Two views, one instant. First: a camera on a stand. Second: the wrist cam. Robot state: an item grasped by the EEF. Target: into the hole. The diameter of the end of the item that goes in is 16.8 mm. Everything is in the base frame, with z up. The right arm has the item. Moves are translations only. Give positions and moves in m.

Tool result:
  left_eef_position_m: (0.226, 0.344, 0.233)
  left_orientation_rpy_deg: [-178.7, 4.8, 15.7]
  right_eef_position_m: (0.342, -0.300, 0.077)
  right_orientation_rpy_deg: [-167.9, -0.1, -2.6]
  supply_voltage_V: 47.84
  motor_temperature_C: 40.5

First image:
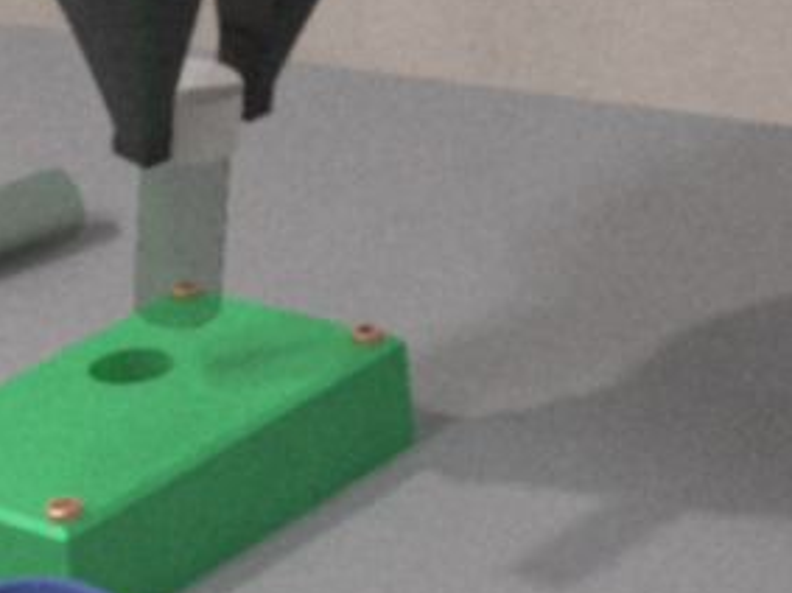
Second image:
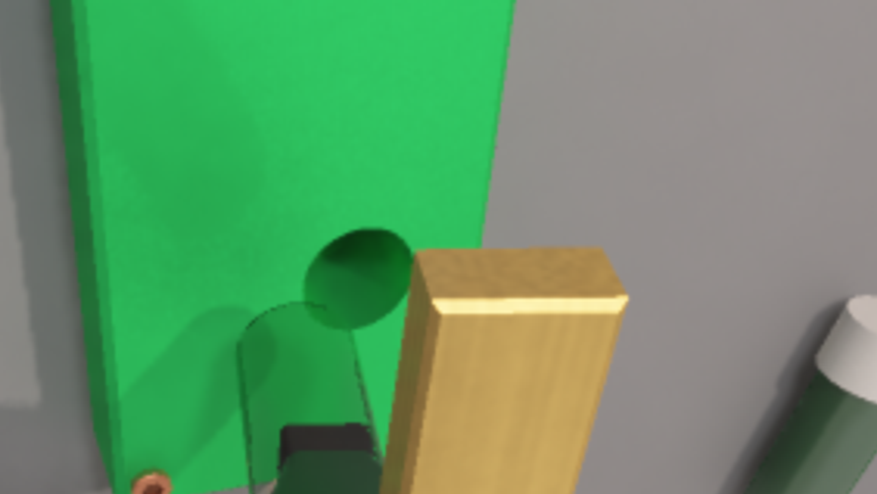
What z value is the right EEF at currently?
0.077 m
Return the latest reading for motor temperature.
40.5 C
